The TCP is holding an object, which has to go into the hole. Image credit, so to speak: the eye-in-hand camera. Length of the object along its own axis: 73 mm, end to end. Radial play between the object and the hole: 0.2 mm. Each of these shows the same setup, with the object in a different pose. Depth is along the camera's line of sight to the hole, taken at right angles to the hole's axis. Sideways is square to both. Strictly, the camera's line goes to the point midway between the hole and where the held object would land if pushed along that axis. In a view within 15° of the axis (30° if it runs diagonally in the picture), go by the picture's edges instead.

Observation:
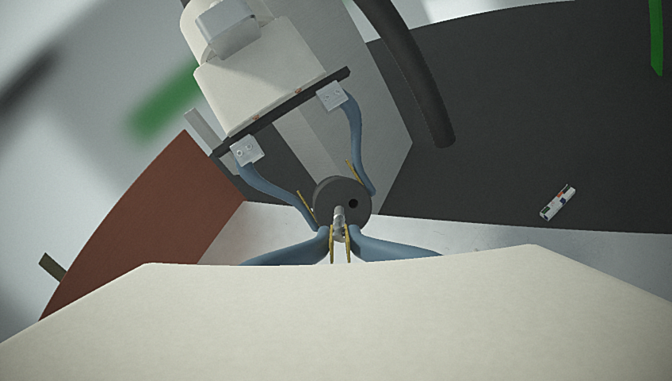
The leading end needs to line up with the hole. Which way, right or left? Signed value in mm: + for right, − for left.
10
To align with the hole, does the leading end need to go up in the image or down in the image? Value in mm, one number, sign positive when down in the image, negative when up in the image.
-4
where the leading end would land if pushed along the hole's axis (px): (339, 209)

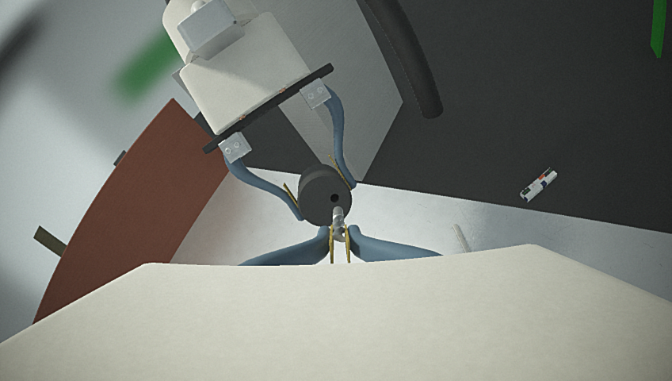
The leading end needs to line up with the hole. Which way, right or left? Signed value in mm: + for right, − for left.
1
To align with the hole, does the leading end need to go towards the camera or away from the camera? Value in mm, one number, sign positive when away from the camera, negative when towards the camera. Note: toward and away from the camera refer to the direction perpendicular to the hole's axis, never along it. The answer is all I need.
-3
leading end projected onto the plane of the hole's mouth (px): (334, 202)

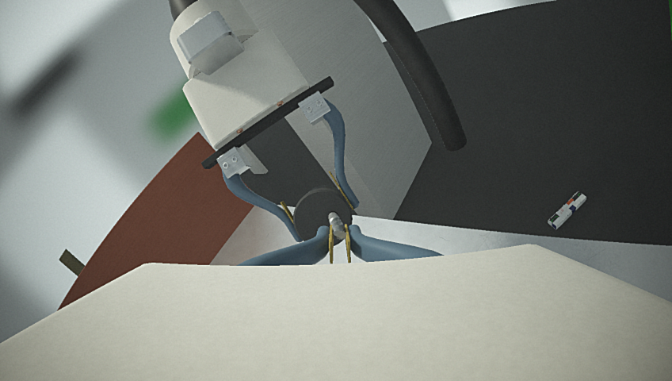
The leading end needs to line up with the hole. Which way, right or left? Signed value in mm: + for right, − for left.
0
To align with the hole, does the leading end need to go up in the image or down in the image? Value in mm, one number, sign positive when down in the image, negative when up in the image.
0
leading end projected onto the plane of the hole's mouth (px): (333, 216)

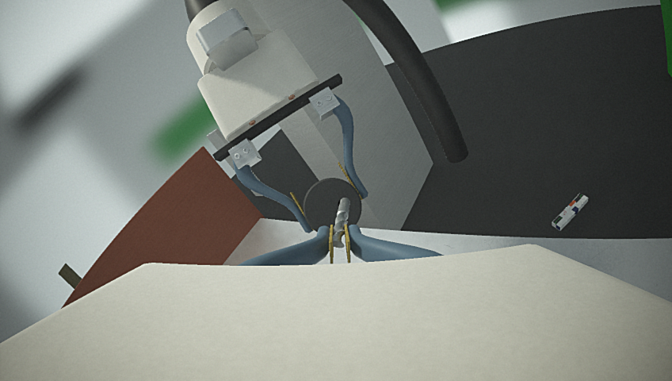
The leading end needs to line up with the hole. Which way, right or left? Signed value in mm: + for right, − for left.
-1
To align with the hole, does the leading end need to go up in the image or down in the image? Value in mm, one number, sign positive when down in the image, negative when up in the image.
2
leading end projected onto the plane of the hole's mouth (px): (344, 201)

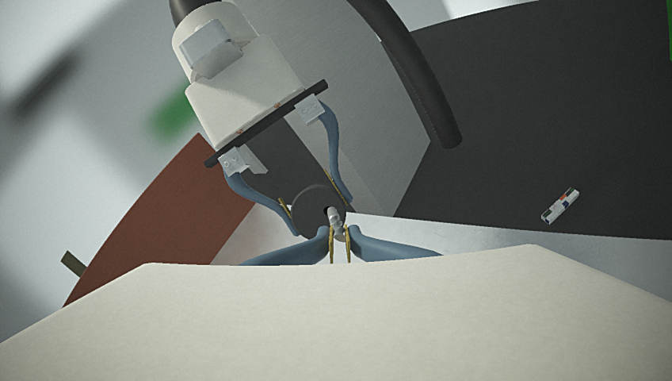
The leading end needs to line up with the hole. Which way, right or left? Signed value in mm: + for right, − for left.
-3
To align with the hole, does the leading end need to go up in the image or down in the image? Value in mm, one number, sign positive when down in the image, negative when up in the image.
2
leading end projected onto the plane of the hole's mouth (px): (332, 208)

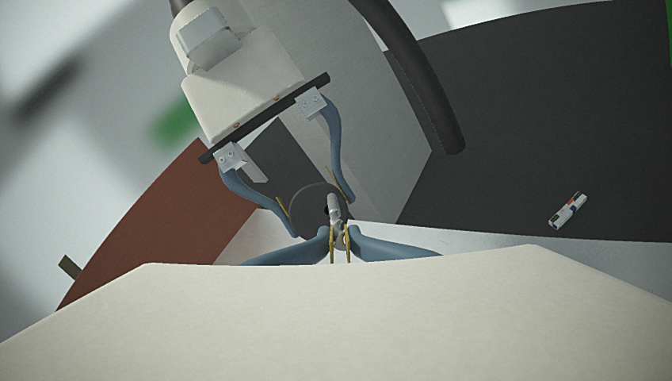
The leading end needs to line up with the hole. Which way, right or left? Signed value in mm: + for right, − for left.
-2
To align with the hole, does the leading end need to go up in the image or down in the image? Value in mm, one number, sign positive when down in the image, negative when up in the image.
8
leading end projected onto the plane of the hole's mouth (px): (331, 197)

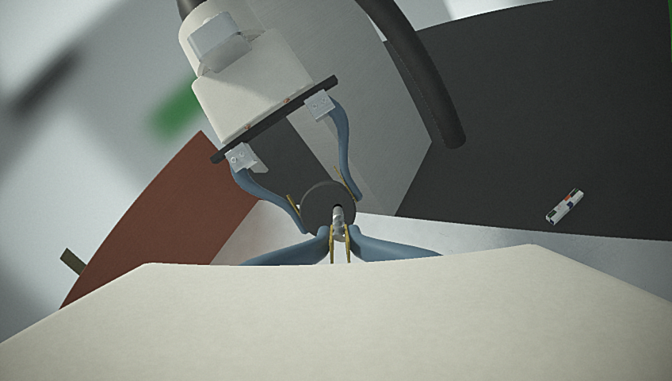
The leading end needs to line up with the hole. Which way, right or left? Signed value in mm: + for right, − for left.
0
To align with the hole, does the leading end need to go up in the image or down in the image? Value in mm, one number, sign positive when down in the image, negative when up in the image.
0
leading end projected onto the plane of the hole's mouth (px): (337, 208)
